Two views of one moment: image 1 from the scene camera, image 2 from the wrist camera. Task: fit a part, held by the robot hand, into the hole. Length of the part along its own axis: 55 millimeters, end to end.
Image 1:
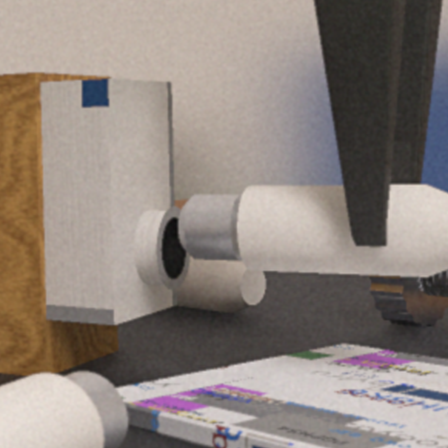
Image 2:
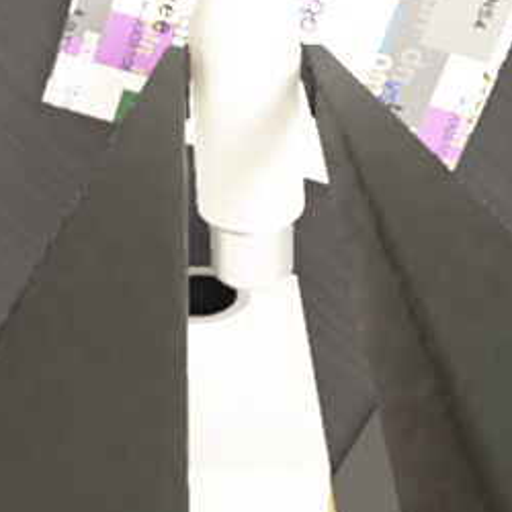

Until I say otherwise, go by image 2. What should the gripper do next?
Shift the part 10 mm left and 6 mm away from the camera. Then guide it straight in.
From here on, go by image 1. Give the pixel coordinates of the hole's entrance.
(174,248)
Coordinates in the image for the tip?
(187,226)
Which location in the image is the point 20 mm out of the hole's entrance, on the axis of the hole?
(261,251)
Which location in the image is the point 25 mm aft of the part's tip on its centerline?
(305,228)
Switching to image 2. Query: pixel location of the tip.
(253,276)
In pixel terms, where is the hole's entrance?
(198,295)
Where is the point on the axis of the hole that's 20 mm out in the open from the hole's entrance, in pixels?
(195,196)
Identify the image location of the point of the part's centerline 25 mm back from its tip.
(248,146)
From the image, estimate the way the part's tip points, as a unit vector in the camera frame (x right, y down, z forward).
[0.05, 0.94, 0.35]
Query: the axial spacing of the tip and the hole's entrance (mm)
7
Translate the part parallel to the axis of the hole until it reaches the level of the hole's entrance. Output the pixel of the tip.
(253,311)
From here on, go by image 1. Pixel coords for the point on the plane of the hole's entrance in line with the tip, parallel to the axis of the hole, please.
(155,226)
